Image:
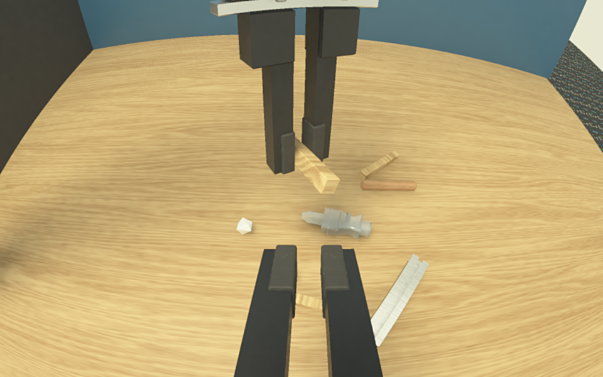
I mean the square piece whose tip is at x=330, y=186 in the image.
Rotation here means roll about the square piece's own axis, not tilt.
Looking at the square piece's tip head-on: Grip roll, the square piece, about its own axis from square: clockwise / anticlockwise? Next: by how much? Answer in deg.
22 degrees clockwise
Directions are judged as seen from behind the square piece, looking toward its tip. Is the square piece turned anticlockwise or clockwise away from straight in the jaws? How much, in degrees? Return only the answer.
22 degrees anticlockwise
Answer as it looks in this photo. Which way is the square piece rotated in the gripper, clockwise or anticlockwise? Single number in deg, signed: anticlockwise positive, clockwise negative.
-22
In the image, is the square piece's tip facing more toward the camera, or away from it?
toward
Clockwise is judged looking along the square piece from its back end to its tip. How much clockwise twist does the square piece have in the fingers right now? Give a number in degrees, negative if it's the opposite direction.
-22
